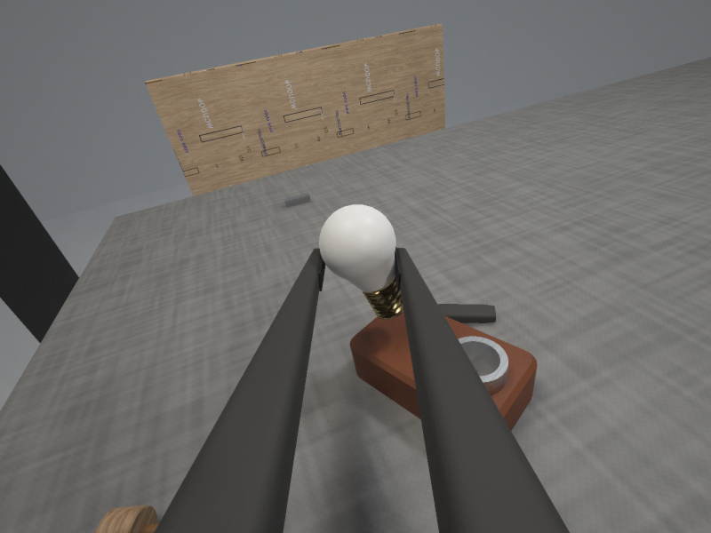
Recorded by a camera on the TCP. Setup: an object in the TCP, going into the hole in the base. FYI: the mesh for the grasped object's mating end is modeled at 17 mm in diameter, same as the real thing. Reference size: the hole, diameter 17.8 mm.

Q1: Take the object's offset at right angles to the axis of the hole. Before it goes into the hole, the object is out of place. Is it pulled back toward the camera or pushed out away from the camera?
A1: Pushed out
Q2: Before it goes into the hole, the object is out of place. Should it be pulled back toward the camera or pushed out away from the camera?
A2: Pulled back
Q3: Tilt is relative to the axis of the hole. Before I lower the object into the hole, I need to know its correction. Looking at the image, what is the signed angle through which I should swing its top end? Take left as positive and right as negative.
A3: -17°
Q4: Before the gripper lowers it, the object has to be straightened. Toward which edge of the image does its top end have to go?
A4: Right
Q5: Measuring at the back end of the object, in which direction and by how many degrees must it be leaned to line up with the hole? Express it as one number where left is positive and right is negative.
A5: -17°
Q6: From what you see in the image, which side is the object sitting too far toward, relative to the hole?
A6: The left
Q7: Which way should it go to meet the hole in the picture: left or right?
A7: Right
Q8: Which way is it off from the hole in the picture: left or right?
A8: Left
